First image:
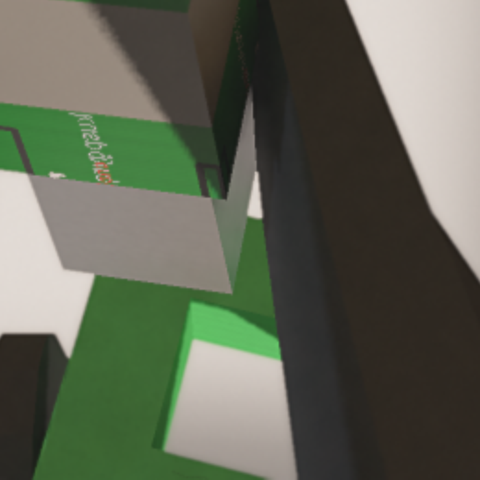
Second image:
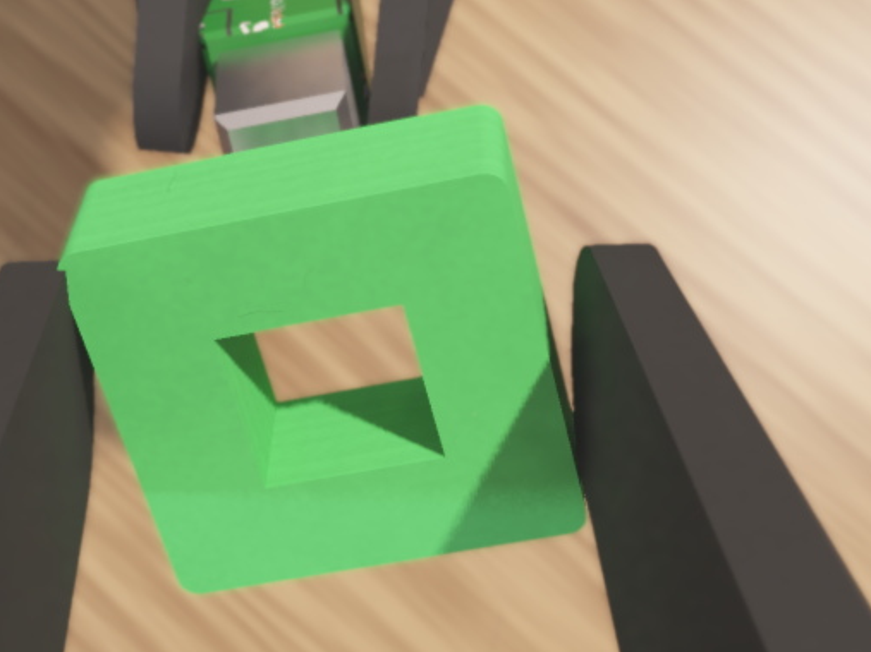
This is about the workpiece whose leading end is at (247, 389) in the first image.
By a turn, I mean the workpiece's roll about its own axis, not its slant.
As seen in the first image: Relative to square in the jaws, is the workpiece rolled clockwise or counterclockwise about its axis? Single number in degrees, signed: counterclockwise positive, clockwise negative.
-13
